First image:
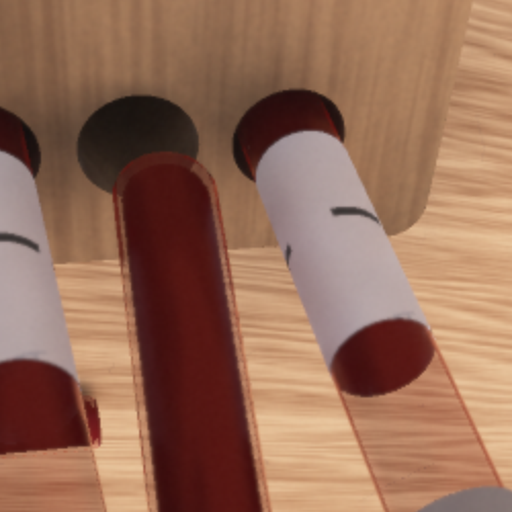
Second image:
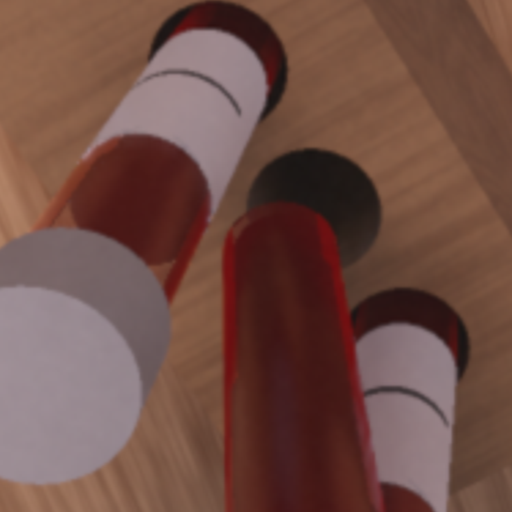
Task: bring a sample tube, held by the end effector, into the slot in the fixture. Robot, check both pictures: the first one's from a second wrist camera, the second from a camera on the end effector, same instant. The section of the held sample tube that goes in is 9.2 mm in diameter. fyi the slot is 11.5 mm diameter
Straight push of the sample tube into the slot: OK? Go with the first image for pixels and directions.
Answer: Not yet. Tilt the sample tube's rear end 7 degrees to the right and 6 degrees toward the viewer, pivoting on its tip. Move the sample tube 1 mm to the left and 1 mm away from the viewer. Then slide it straight in.
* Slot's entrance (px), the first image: (138, 148)
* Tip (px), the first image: (164, 186)
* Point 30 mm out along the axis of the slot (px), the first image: (209, 375)
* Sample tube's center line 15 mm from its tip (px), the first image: (182, 318)
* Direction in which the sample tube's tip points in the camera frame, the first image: [-0.20, -0.86, 0.47]
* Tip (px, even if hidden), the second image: (279, 250)
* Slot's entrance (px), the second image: (314, 212)
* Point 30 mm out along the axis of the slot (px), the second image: (264, 373)
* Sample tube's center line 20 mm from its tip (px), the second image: (290, 363)
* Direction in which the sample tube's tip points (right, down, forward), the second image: [-0.18, -0.32, 0.93]
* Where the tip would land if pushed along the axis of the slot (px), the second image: (292, 214)
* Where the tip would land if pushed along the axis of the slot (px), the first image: (147, 132)
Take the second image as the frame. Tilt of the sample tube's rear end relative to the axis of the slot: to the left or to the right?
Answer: Right
